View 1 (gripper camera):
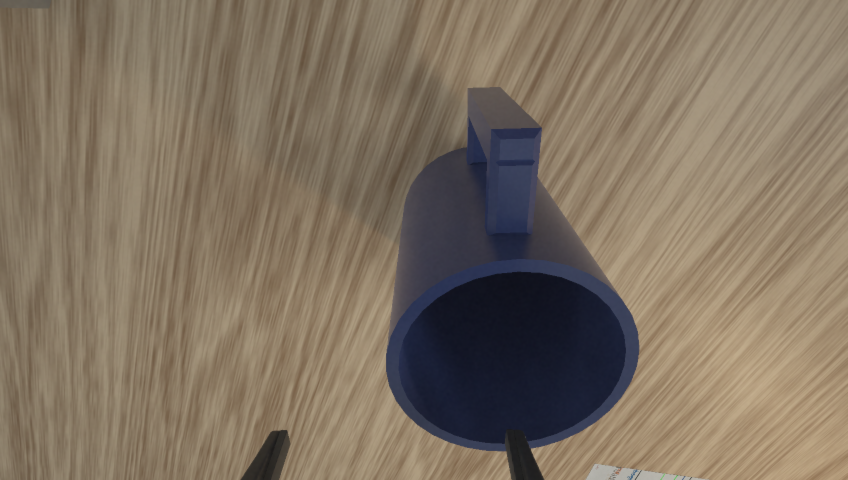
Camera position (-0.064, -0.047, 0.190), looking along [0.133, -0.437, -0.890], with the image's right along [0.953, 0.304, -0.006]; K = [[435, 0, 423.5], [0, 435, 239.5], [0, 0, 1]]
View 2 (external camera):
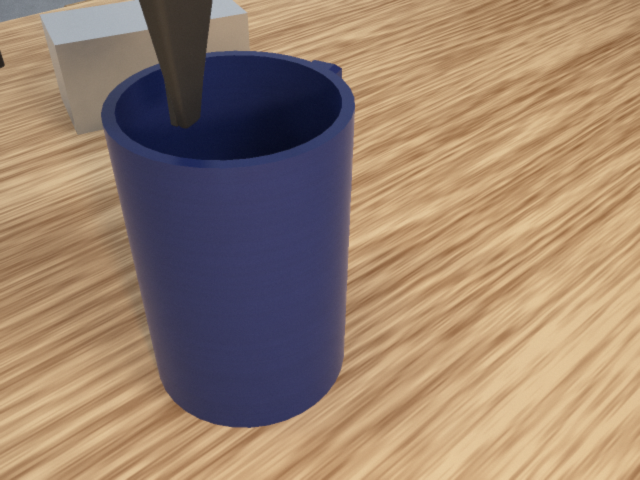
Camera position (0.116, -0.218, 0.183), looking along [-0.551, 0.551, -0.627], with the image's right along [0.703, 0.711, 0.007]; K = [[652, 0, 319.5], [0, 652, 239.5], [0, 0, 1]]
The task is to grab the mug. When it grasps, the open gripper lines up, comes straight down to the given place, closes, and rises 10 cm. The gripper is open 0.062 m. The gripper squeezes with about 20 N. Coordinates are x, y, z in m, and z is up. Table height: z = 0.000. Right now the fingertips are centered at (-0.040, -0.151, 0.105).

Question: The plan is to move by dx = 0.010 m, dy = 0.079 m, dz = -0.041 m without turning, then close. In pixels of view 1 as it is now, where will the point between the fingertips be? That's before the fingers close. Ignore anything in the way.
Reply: (513, 149)

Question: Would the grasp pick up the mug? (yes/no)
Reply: yes

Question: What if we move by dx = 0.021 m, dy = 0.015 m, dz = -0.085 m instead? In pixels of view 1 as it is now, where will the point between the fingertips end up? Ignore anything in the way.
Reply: (463, 262)

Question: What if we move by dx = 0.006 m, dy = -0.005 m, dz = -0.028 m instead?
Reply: (415, 380)
